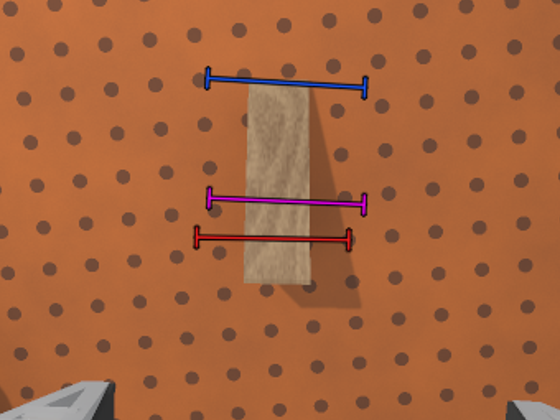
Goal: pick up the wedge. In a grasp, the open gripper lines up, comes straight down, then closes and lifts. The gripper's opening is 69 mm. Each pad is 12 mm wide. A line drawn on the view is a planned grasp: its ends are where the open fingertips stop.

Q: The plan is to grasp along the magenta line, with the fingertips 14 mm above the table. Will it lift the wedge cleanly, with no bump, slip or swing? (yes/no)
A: yes
